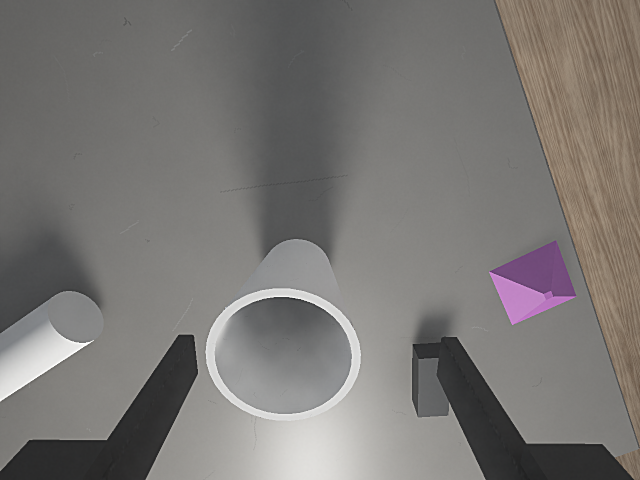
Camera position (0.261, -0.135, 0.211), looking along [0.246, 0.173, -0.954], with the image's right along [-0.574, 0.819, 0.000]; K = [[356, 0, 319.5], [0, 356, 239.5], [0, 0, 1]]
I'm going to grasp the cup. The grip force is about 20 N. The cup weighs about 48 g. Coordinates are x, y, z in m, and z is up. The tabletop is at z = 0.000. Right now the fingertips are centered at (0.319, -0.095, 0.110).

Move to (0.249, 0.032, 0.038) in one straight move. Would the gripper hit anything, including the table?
Yes.
